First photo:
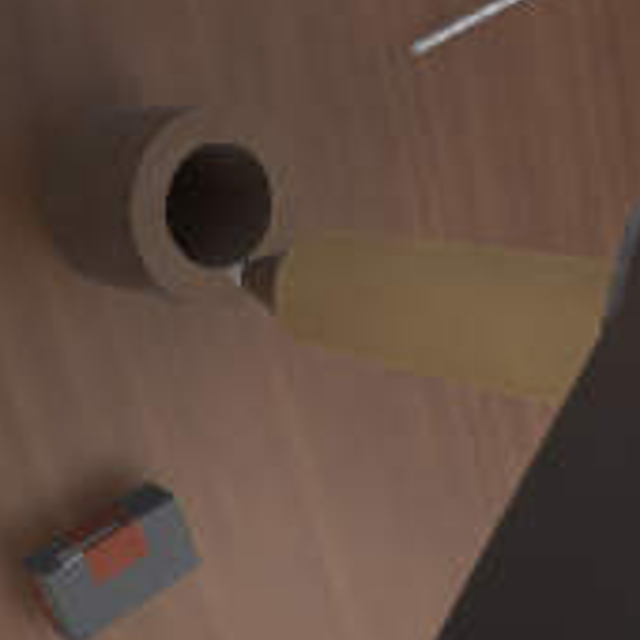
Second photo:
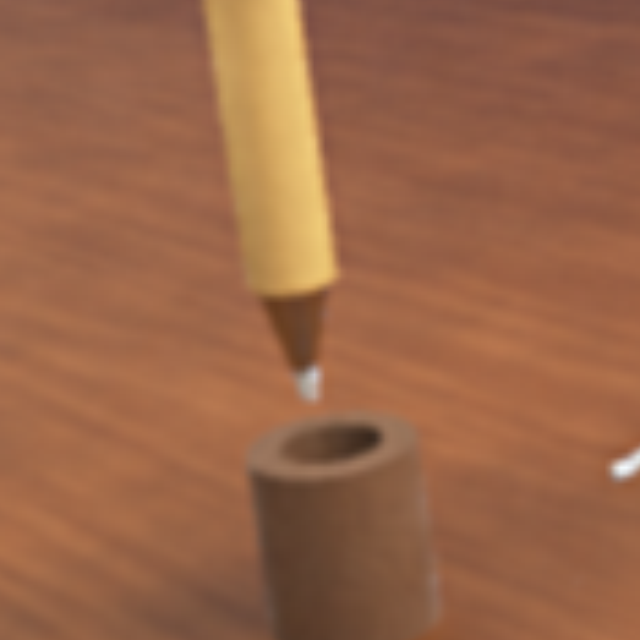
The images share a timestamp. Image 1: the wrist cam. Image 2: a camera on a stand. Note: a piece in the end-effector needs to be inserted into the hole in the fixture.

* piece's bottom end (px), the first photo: (233, 272)
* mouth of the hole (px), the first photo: (220, 205)
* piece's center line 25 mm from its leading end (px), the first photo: (327, 289)
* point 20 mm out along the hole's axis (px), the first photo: (286, 211)
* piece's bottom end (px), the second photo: (308, 399)
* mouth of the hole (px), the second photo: (330, 443)
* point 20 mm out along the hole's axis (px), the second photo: (317, 347)
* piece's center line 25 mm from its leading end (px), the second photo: (290, 274)
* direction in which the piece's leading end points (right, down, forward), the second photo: [0.12, 0.96, 0.26]
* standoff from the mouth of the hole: 14 mm
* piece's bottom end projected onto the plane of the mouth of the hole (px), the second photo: (318, 466)
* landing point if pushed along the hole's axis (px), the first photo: (190, 265)

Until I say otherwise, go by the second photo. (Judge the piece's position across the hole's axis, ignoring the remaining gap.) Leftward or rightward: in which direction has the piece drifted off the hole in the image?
Leftward

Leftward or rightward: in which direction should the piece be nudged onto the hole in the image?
Rightward

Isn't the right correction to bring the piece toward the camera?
No

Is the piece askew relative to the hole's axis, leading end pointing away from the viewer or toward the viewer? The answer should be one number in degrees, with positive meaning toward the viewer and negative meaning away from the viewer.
0

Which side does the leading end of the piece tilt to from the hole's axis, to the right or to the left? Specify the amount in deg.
0°

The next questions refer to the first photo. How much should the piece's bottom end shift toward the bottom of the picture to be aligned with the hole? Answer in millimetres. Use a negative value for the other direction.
-10

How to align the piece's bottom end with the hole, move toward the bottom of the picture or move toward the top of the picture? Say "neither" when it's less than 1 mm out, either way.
up
